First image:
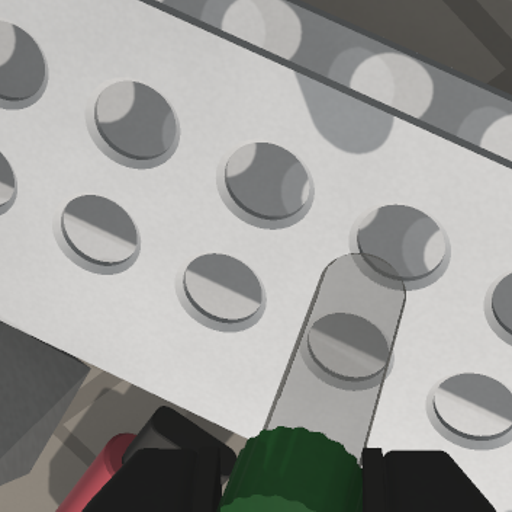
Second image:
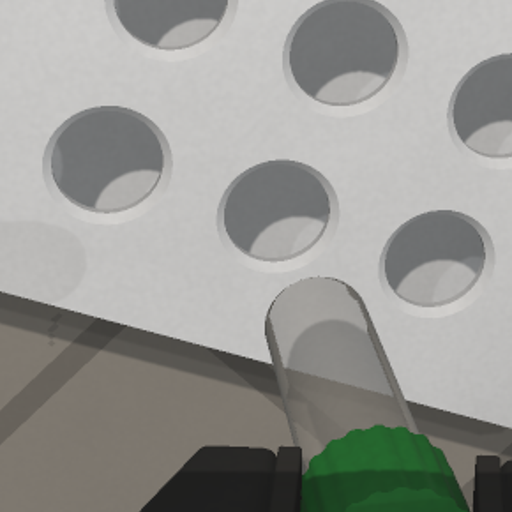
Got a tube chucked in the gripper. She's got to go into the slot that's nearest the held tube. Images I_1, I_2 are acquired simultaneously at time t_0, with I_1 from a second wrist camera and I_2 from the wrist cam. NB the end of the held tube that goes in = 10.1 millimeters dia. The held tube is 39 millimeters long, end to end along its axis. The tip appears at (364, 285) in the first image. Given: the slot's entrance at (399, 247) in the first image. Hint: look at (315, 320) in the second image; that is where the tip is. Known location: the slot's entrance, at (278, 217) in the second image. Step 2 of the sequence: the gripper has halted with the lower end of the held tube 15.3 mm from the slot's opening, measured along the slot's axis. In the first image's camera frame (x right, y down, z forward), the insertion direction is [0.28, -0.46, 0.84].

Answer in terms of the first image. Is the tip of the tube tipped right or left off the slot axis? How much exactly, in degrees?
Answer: 1° left
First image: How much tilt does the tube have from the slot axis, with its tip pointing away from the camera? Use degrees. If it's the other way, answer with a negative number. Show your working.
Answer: Tip at (364, 285)
30 mm back along its center line: (303, 471)
If it were straight, that would be at (299, 460)
The difference has a component of 9.1 px away from the camera
At about 7.8 px/mm, that's 9.1 / 7.8 = 1.2 mm
Its tail end leans asin(1.2 / 30) = 2° that way, so its tip points toward the camera
=> -2
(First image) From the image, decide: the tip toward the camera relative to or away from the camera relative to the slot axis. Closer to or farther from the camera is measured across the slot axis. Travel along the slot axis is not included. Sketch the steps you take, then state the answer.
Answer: The first image: tip at (364, 285), slot at (399, 247)
The second image: tip at (315, 320), slot at (278, 217)
Let g be the gap along the axis, d the offset away from the first image's camera, and s the offset to the right in the first image
s ≈ -2.4 mm
In the first image it looks 5.5 mm out along the axis: 0.55 g + 0.84 d + 0.01 s = 5.5
In the second image it looks 10.6 mm out along the axis: 0.44 g - 0.76 d - 0.48 s = 10.6
Solving: g = 15.4 mm, d = -3.5 mm
=> toward
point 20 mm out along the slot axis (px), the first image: (367, 339)
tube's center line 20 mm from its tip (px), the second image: (351, 425)
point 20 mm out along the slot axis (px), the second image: (308, 307)
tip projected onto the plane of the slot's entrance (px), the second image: (291, 250)
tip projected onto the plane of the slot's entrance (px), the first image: (388, 218)
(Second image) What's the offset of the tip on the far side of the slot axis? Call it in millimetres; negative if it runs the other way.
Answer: 4.2
